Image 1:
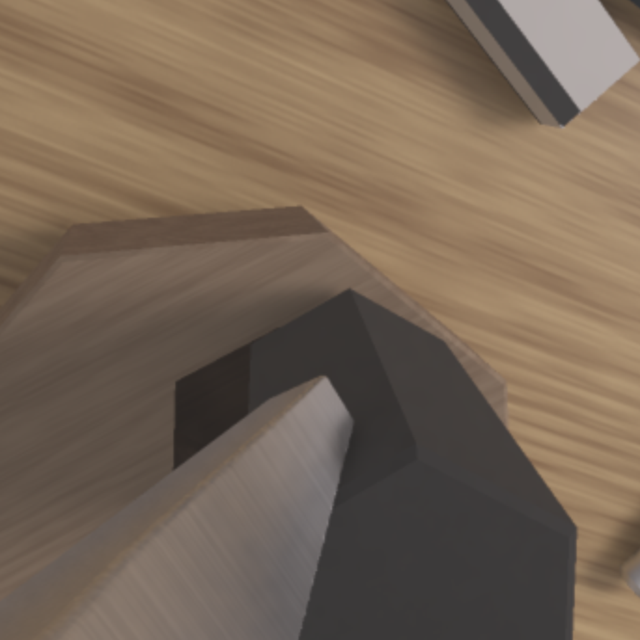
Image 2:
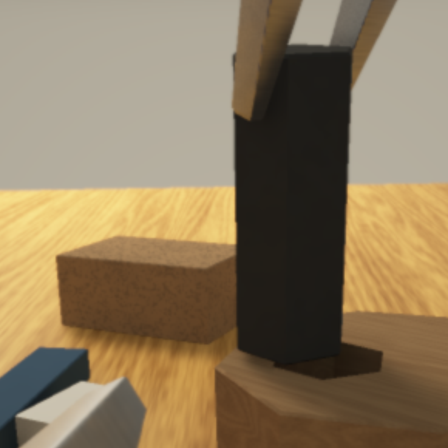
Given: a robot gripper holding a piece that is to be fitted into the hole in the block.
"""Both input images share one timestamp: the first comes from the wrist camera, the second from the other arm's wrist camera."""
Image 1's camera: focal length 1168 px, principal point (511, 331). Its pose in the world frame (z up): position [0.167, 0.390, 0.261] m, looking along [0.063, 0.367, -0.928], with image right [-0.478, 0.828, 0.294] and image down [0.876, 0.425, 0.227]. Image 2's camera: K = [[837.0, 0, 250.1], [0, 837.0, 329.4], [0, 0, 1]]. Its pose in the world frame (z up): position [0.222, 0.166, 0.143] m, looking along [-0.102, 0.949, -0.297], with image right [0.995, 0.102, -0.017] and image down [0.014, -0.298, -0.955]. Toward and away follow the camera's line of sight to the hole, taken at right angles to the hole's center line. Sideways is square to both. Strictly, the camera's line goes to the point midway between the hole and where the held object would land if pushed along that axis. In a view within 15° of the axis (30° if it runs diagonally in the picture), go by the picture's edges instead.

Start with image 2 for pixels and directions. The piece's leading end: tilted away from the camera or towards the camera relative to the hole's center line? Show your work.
If it were straight, the piece would be seen about 72° from end-on
It's seen about 66° from end-on
Its rear end leans 72 - 66 = 6° towards the camera, so its leading end points away from the camera
=> Away
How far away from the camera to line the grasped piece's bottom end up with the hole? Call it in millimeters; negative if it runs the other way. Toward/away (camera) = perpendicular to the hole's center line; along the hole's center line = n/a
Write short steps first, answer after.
Image 2: leading end at (290, 342), hole at (329, 358)
Image 1: leading end at (348, 394), hole at (273, 434)
Let g be the gap along the axis, d the offset away from image 2's camera, and s the offset to the right in image 2
s ≈ -13.4 mm
In image 2 it looks 5.6 mm out along the axis: 0.94 g + 0.33 d + 0.01 s = 5.6
In image 1 it looks 15.6 mm across the axis (right is positive): 0.73 d - 0.68 s = 15.6
Solving: g = 3.0 mm, d = 8.9 mm
=> -8.9
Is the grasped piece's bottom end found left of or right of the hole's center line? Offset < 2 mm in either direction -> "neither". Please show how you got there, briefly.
Leading end at (290, 342), hole at (329, 358)
Gap along the axis ≈ 3.0 mm
Pushed straight in, it lands at (290, 350)
Its miss has a component of 38.1 px left
Scale that way ≈ 2.84 px/mm
Offset = 38.1 / 2.84 = 13.4 mm
=> Left
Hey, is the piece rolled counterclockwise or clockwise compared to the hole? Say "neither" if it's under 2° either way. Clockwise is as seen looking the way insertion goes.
Counterclockwise
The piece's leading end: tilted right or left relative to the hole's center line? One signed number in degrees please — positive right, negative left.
-1
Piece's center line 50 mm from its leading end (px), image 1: (373, 479)
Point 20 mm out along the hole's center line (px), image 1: (285, 470)
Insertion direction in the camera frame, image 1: [-0.29, -0.23, 0.93]
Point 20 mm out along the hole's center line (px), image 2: (329, 303)
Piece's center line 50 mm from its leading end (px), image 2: (292, 205)
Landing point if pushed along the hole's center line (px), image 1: (346, 389)
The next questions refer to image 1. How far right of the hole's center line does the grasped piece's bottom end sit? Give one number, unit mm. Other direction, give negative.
15.9
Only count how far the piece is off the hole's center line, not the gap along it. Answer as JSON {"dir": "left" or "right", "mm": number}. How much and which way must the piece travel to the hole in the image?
{"dir": "left", "mm": 15.9}
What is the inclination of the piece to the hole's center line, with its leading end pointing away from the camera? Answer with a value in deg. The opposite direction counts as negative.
4
